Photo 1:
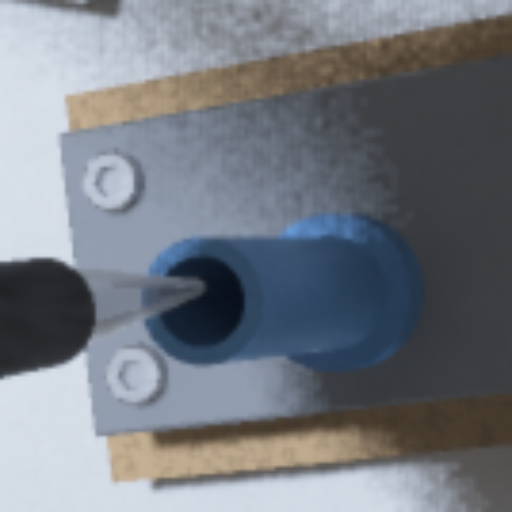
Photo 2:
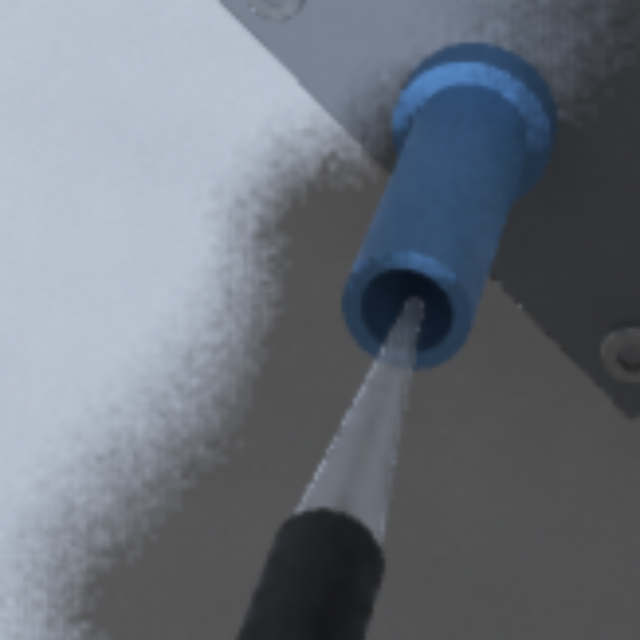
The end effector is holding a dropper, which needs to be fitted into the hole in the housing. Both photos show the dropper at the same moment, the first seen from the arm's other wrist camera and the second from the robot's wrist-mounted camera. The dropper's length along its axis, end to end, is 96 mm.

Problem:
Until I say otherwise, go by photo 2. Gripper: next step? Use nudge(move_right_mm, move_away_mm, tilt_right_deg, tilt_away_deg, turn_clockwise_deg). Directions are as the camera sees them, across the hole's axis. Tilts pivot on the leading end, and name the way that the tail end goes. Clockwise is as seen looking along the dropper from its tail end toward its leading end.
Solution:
nudge(-0.4, 1.0, -1, -3, 0)
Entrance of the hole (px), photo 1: (200, 301)
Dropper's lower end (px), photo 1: (197, 287)
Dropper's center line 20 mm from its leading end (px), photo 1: (103, 303)
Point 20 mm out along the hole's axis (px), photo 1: (97, 308)
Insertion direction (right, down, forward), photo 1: [0.52, -0.07, 0.85]
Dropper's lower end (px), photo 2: (415, 303)
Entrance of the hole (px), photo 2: (406, 311)
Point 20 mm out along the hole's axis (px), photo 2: (353, 453)
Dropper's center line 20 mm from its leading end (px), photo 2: (362, 458)
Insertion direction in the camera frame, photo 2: [0.22, -0.26, 0.94]
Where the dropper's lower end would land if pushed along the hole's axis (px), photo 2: (415, 302)
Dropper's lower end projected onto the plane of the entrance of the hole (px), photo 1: (198, 287)
